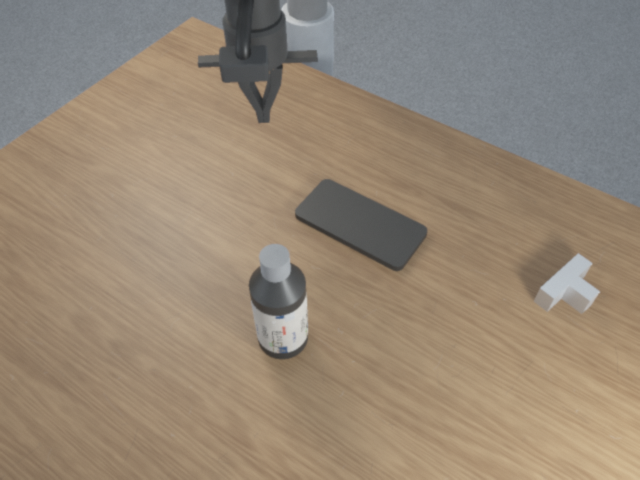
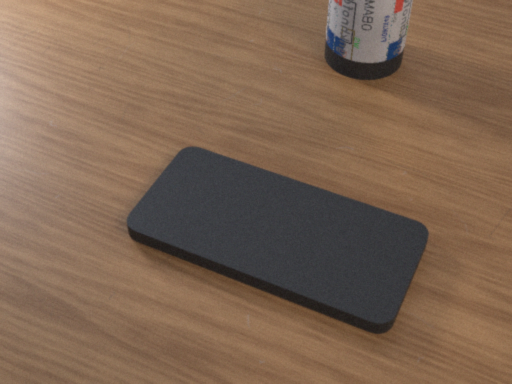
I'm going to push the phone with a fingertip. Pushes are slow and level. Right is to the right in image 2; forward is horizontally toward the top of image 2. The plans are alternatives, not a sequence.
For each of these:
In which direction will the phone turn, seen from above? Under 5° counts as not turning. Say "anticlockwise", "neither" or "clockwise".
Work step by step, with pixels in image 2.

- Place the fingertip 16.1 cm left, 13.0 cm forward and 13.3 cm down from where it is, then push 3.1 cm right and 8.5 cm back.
Center of mass: (276, 231)
Path: (212, 115) to (260, 211)
Looking along the push, its line passes 0.3 cm right of the center of mass.
The fingertip meets that side 46° from head-on, so it slides along it, and the force ends up right of the center of mass.
That turns it counterclockwise.
Answer: anticlockwise

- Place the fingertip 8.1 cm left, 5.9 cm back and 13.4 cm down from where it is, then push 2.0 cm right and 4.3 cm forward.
Center of mass: (276, 231)
Path: (361, 371) to (392, 299)
Looking along the push, its line passes 7.4 cm right of the center of mass.
Pushing on the right turns it counterclockwise.
Answer: anticlockwise
